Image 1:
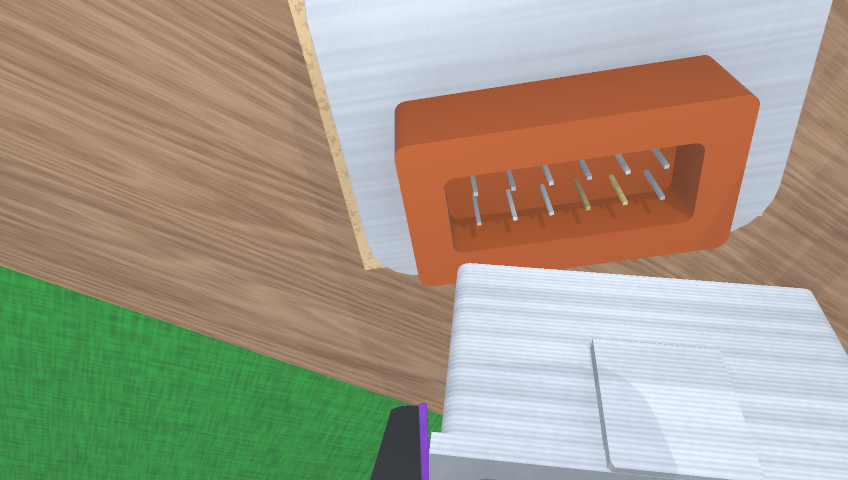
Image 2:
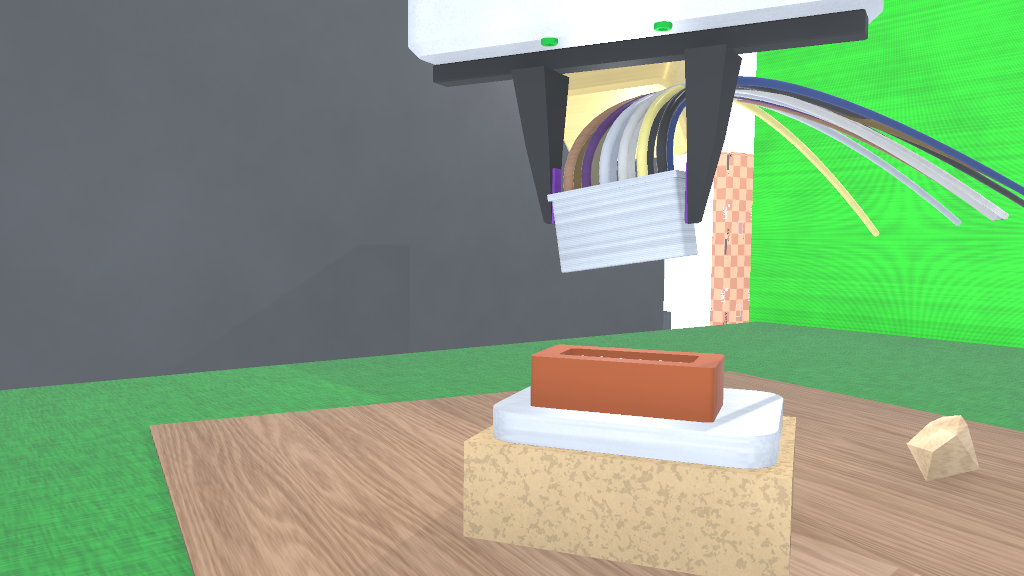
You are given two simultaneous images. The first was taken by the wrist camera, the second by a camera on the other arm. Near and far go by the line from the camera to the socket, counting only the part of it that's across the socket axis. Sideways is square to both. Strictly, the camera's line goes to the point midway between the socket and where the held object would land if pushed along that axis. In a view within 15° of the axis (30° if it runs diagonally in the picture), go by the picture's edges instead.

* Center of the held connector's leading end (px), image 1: (618, 317)
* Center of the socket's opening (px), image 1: (572, 201)
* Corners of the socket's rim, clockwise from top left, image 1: (443, 179), (706, 141), (692, 221), (454, 254)
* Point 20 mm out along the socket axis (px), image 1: (608, 288)
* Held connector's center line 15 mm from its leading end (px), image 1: (640, 429)
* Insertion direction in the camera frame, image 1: [-0.04, -0.62, 0.78]
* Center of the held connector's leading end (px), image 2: (628, 264)
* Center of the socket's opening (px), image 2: (628, 355)
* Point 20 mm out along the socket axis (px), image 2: (629, 288)
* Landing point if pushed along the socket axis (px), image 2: (626, 353)
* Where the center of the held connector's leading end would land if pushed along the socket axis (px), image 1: (566, 190)
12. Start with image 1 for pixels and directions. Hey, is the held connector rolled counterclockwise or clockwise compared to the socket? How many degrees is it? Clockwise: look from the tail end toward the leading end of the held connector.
Clockwise, 8.5°
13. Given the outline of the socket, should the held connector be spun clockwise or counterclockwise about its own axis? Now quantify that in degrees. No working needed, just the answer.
Counterclockwise, 8.5°
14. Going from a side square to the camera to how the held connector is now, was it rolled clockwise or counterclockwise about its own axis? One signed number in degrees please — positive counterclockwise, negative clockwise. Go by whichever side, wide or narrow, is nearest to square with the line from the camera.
-19.1
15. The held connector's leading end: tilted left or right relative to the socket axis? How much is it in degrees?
Right, 8.3°
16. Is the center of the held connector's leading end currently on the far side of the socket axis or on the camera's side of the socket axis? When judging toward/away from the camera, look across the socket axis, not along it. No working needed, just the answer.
Camera's side
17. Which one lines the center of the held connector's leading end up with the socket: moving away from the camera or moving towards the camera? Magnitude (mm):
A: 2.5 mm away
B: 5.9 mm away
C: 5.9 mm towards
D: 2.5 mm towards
A
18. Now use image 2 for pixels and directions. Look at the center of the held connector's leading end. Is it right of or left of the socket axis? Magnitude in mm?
Left, 0.5 mm
